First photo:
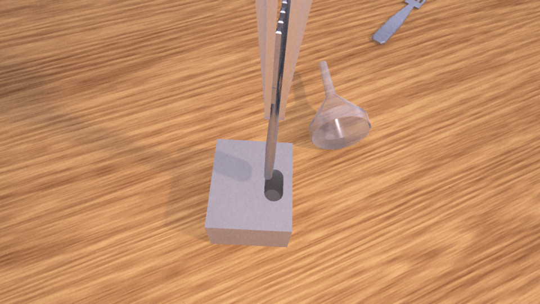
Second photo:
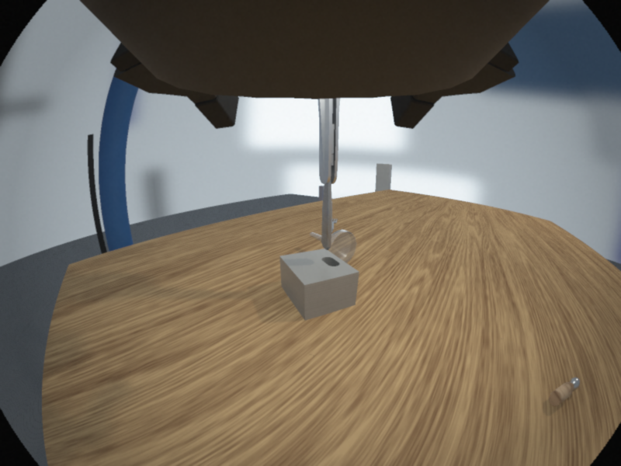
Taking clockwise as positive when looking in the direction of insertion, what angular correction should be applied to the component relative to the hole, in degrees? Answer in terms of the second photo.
-6°
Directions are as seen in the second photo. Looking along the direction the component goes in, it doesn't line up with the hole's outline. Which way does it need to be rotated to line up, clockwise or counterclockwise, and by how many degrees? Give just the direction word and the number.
counterclockwise 6
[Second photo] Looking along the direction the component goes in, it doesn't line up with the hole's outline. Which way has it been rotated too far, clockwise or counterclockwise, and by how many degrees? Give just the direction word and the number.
clockwise 6
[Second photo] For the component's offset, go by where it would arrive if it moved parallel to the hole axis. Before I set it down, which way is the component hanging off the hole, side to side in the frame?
Left
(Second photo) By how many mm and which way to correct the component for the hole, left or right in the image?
5 mm right
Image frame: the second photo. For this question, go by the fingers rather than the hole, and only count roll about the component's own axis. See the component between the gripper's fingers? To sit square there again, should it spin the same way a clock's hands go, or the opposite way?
It should spin the opposite way to a clock's hands, by 6°.
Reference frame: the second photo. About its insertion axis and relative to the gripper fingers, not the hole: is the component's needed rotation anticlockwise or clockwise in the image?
anticlockwise
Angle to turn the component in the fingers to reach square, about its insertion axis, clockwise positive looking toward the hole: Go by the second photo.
-6°
